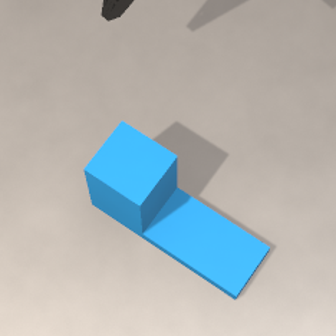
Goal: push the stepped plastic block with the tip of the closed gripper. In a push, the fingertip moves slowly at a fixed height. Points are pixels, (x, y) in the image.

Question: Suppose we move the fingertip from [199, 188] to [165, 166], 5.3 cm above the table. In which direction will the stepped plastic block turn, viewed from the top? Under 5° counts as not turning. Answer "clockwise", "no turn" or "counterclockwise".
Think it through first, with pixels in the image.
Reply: In the image, it goes mostly left.
The center of mass is at [148, 194]. Projected to the push's height, it's at [147, 183].
The push's line passes above the center of mass.
Pushing left, above the center of mass, turns it counterclockwise.
Answer: counterclockwise
